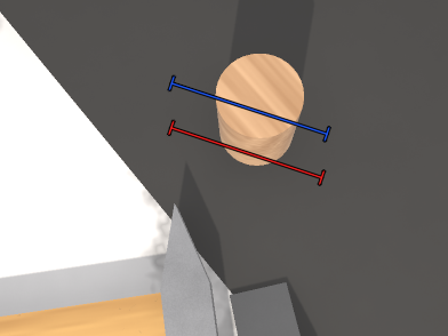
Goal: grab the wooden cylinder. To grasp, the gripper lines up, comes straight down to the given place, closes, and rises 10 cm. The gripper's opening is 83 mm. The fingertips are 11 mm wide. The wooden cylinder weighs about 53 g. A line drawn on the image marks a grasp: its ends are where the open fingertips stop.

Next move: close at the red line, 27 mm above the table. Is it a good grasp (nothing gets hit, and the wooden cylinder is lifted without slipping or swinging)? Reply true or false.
false
